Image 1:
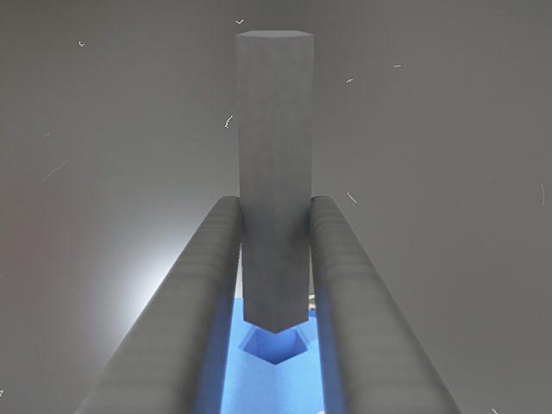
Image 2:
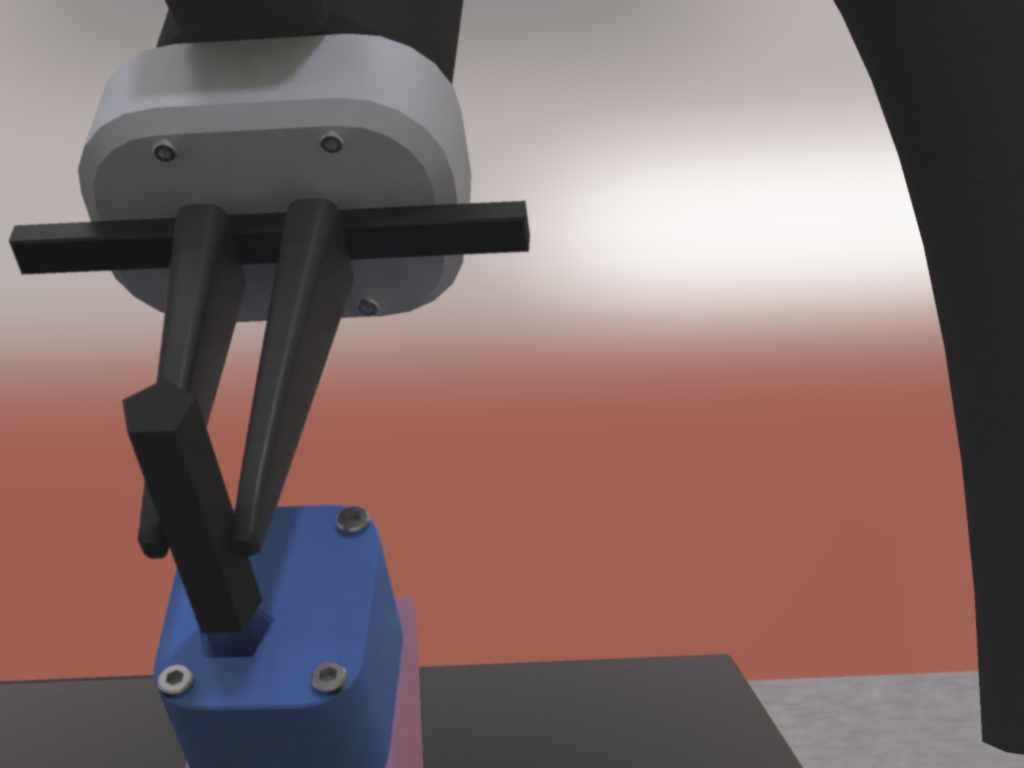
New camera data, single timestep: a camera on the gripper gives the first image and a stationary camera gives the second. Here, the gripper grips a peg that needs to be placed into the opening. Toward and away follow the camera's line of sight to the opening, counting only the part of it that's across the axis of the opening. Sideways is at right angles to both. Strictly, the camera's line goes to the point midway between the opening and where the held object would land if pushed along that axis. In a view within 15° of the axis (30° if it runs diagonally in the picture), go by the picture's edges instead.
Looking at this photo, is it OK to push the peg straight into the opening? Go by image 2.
Yes. It's lined up and straight, so push it straight in.
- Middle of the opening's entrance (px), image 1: [275, 340]
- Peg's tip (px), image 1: [276, 315]
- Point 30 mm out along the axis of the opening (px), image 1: [275, 201]
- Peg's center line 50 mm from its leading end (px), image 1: [275, 55]
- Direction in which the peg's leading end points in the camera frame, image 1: [0.00, 0.93, 0.36]
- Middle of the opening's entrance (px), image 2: [234, 630]
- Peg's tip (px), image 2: [227, 609]
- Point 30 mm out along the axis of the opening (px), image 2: [198, 525]
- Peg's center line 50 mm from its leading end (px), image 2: [162, 422]
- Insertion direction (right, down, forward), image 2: [0.11, 0.71, 0.70]
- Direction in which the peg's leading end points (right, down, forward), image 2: [0.11, 0.70, 0.70]
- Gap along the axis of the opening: 6.1 mm
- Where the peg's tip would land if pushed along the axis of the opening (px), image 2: [234, 630]
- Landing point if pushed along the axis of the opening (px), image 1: [276, 341]
